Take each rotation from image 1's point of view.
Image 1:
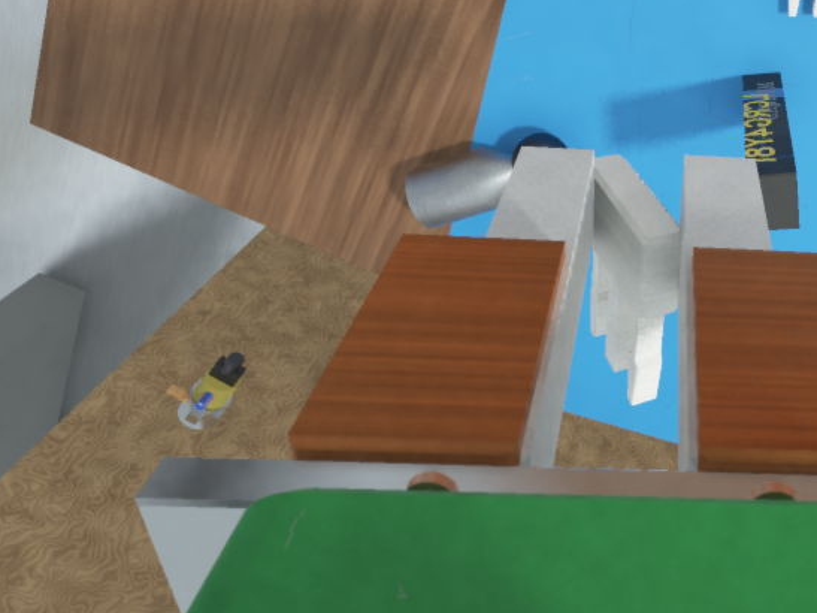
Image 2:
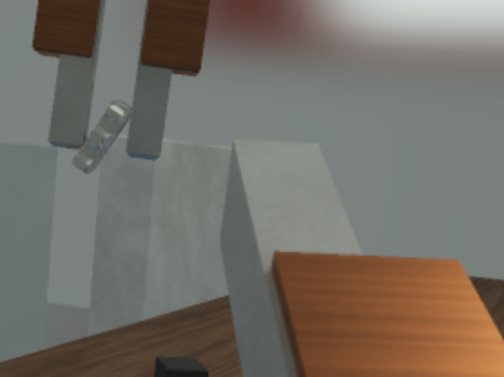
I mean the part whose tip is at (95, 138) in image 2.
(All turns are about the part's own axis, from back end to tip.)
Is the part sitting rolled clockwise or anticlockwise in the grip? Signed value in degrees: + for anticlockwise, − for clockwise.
26.1
